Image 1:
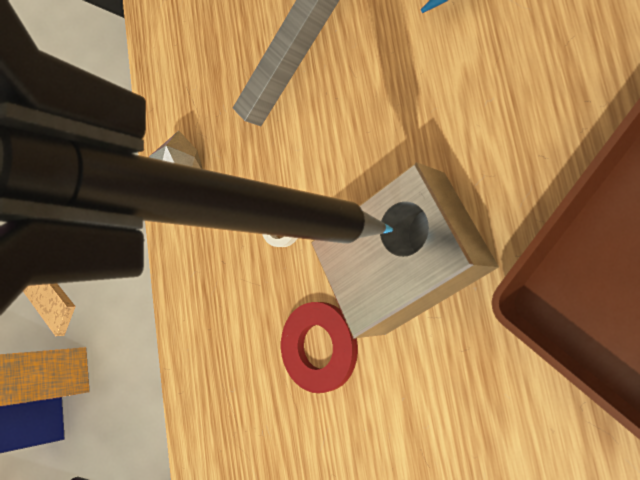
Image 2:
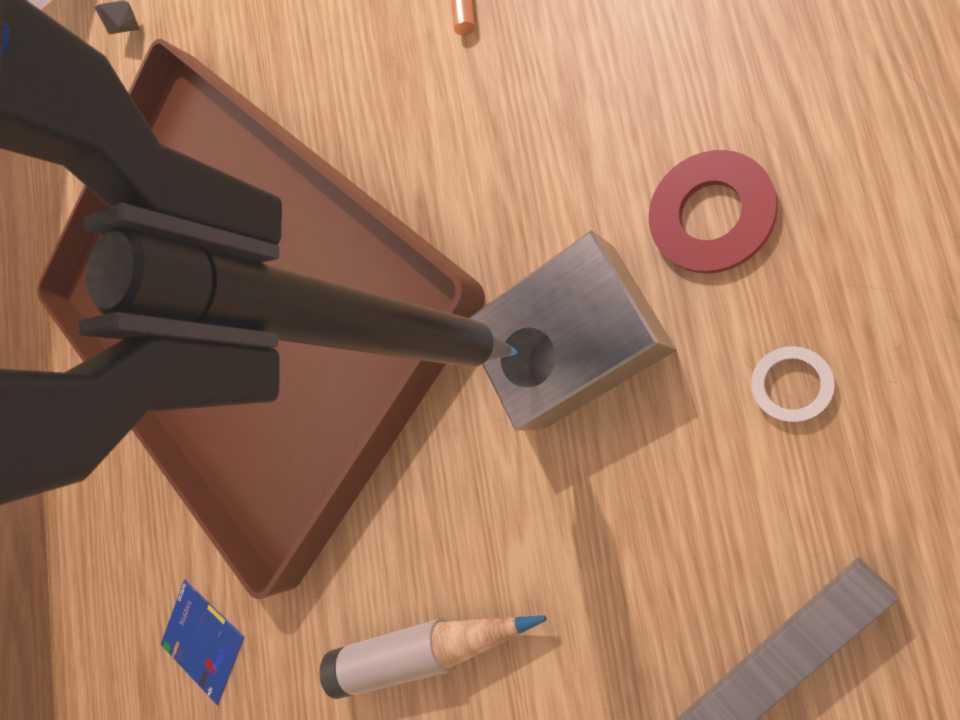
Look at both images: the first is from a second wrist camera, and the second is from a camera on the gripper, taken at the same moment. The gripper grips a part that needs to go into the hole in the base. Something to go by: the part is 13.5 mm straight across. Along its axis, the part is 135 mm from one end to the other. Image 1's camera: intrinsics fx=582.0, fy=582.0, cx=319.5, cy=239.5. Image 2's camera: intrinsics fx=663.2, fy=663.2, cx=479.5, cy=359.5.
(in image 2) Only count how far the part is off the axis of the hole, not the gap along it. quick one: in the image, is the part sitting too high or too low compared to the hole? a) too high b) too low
a

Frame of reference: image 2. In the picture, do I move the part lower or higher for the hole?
Move it lower in the picture.

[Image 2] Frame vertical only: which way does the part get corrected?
Toward the bottom
